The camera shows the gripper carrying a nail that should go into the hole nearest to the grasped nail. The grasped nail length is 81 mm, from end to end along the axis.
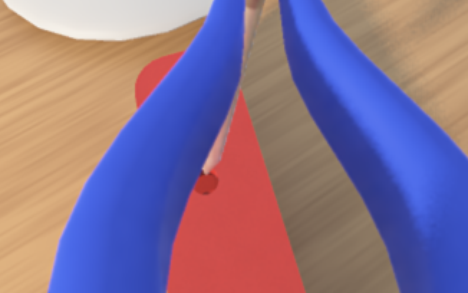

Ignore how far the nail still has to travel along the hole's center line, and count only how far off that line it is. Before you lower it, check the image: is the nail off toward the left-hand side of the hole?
No
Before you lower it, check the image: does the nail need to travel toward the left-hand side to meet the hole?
Yes
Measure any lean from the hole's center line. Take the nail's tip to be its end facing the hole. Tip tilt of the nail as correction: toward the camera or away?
As correction, the tip should be tilted 4° away from the camera.
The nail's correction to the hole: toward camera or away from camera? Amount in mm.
Away from camera, 2.8 mm.
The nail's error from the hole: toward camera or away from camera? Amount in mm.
Toward camera, 2.8 mm.
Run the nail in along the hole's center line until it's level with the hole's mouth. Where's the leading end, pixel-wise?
(210, 190)
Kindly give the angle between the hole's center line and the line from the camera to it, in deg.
22°
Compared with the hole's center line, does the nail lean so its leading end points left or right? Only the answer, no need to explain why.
Left
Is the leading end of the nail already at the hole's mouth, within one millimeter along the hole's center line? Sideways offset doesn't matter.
No
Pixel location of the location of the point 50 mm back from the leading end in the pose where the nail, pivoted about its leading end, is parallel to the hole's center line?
(175, 58)
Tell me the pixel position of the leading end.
(206, 172)
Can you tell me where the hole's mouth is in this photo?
(204, 180)
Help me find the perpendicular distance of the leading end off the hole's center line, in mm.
2.9 mm
